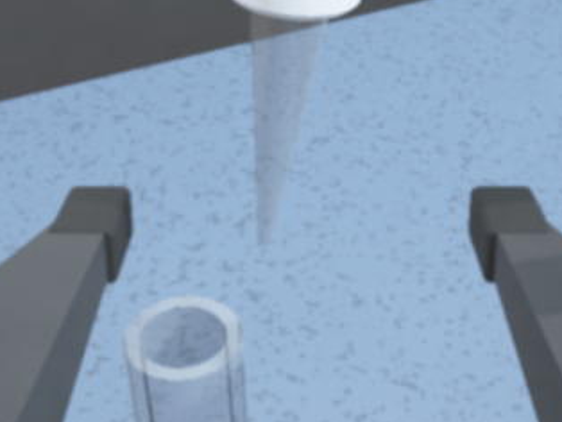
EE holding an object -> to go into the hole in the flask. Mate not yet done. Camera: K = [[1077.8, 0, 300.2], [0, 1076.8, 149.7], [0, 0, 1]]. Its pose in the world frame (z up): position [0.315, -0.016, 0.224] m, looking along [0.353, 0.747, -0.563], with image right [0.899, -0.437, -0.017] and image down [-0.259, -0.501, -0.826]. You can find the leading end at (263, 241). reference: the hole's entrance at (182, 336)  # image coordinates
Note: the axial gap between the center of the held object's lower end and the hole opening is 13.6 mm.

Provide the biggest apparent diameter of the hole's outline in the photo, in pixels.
88 px

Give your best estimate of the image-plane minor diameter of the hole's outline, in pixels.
61 px

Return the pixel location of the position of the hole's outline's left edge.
(138, 340)

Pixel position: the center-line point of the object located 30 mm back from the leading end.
(285, 44)

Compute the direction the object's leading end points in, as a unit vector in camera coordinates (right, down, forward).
[-0.11, 0.87, 0.48]

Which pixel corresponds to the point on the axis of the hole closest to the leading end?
(175, 263)

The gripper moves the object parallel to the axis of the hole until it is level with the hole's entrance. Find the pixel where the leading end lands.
(267, 314)

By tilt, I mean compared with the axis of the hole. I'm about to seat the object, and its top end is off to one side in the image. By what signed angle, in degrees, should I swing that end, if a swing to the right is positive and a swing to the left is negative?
-7.8°

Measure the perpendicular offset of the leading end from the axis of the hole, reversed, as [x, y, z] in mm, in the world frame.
[-12.7, 1.3, 0.0]

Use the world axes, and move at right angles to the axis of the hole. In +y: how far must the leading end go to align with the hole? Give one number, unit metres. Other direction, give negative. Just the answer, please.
0.0013

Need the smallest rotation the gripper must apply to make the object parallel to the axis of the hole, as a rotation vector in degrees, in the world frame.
[2, -9, 0]

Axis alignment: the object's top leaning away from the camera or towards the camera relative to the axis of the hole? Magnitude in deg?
Away, 4.7 degrees

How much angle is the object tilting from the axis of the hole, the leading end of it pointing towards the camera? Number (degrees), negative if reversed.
4.7

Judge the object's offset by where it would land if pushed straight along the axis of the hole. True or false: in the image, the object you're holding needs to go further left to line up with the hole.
True

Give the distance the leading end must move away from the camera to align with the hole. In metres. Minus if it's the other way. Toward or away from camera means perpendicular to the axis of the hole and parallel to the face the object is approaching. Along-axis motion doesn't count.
-0.0031

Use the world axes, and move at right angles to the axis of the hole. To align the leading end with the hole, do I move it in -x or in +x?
-x

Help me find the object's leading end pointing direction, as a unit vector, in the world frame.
[-0.15, -0.03, -0.99]
